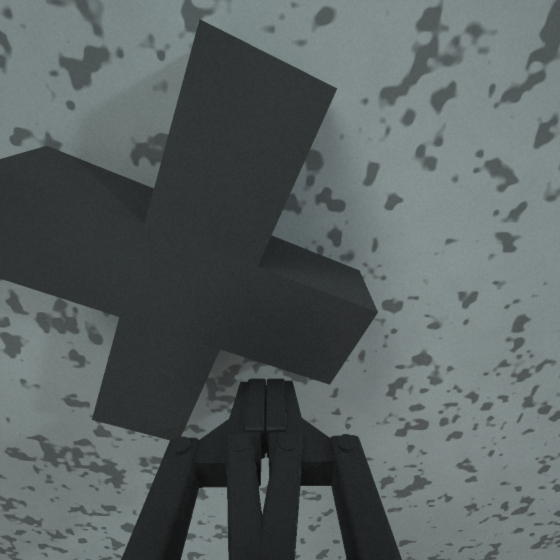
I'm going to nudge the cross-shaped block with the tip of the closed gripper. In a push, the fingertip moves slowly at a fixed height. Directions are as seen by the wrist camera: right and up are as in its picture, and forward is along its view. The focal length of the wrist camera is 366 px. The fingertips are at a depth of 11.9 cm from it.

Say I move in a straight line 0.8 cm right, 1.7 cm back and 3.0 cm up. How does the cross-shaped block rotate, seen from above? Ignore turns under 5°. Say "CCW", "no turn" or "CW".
CCW
